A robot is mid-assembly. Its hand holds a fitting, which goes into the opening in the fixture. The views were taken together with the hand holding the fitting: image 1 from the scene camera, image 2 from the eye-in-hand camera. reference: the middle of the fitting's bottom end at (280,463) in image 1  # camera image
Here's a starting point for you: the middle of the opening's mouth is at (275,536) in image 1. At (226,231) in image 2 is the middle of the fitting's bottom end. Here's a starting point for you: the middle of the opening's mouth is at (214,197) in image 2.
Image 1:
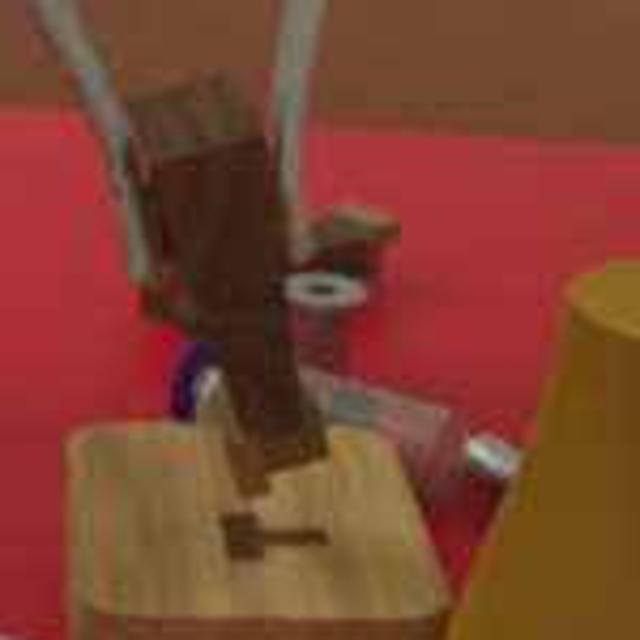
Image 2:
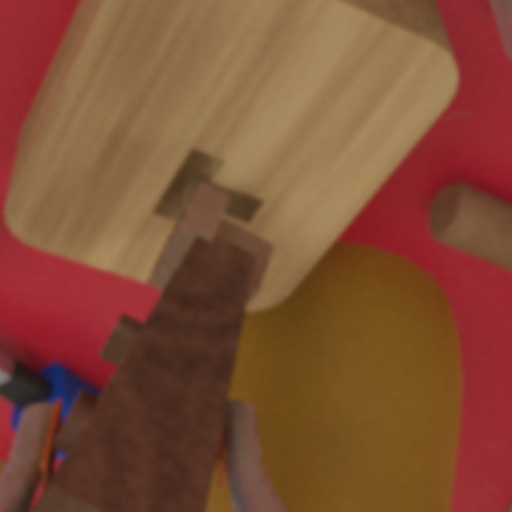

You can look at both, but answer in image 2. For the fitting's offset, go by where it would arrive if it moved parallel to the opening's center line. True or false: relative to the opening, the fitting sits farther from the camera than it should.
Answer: False

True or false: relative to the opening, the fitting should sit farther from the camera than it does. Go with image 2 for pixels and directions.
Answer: True

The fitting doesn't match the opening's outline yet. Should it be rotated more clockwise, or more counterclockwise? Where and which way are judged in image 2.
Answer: It should be rotated more clockwise.

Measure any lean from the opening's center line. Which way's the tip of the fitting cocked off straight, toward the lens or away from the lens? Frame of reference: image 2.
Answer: Away

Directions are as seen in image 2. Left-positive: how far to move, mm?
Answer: 2.6 mm

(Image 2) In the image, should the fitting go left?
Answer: Yes

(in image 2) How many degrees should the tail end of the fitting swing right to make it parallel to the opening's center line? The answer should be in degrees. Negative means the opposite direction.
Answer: 17.1

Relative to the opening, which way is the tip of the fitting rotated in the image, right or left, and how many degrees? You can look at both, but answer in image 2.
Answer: Right, 17.1 degrees
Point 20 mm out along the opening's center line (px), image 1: (280,451)
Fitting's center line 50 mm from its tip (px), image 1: (229,263)
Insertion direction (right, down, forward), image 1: [-0.04, 0.97, 0.22]
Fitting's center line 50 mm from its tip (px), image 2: (155,403)
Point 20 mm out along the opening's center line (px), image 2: (215,257)
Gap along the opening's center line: 15.2 mm
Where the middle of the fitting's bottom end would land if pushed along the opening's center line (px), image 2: (225,186)
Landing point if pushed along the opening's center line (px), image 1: (276,527)
